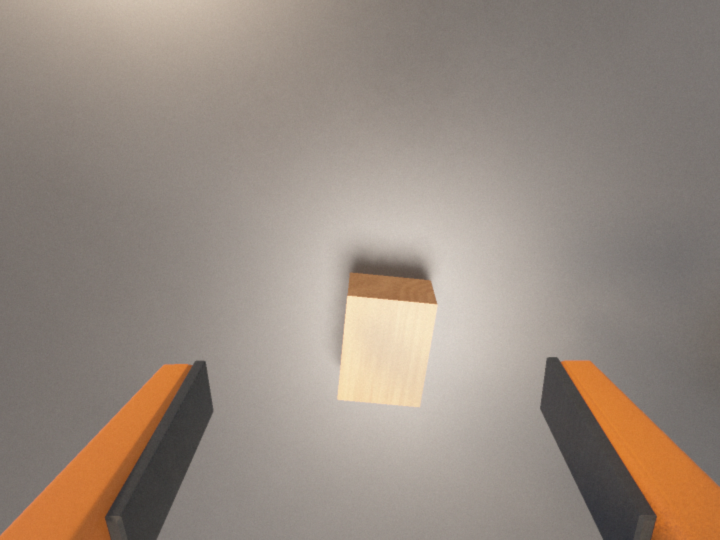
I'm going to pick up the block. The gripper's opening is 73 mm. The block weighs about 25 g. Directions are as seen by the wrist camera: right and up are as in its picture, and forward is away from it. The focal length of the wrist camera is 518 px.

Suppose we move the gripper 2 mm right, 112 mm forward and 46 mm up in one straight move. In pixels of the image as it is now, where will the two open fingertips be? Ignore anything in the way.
(289, 223) and (456, 220)

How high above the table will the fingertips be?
-10 mm

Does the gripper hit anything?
Yes

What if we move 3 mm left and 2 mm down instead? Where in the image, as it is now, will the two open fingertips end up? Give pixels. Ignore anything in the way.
(197, 395) and (529, 393)

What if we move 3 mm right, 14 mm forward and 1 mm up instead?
(238, 369) and (533, 367)

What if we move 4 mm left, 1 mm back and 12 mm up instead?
(192, 331) and (526, 327)
